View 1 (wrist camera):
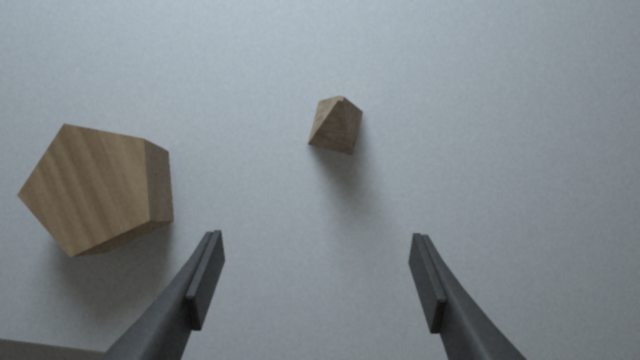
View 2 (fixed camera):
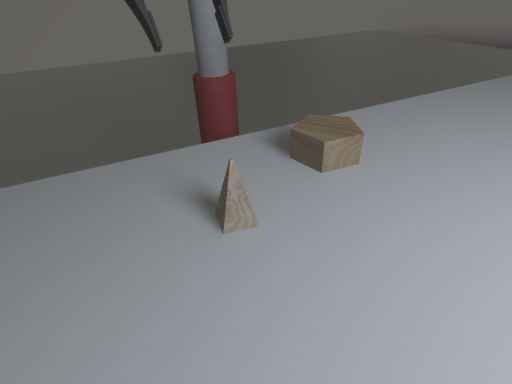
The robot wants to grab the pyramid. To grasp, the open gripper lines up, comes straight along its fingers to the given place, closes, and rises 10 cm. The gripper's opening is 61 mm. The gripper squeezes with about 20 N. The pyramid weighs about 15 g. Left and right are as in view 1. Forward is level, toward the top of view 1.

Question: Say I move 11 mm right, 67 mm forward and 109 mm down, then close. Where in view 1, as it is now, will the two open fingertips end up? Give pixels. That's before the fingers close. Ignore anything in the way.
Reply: (286, 130) and (381, 132)

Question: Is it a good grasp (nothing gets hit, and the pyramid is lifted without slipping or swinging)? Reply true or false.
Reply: true
